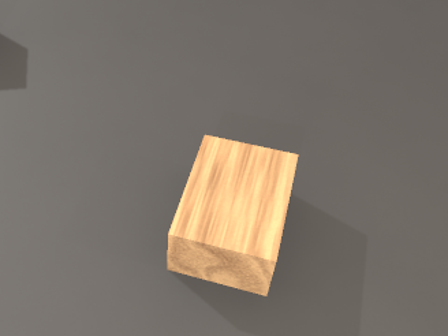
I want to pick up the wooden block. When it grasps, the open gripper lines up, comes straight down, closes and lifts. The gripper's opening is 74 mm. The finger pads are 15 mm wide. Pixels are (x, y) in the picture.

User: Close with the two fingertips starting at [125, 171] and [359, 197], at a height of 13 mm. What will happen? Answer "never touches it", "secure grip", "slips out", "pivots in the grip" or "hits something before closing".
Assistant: secure grip
